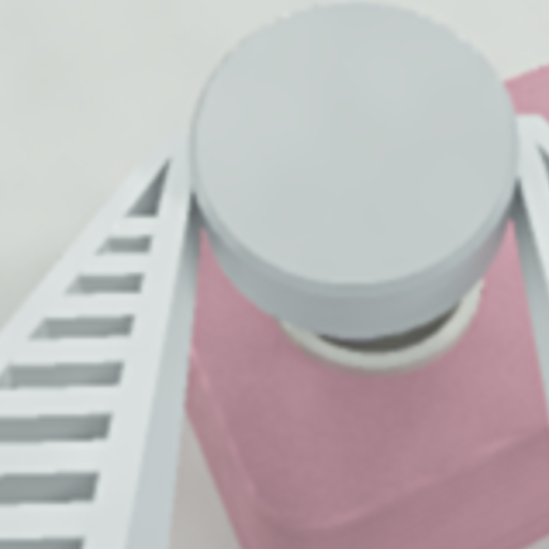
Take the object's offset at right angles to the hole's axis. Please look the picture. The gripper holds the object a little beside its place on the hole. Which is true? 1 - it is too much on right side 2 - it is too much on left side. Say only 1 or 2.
2

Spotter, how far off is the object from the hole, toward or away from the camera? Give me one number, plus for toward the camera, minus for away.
+8.8 mm

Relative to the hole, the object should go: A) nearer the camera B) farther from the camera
B

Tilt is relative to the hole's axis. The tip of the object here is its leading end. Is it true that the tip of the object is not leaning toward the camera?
Yes

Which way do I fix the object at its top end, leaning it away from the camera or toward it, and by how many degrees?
Away from the camera, 11°
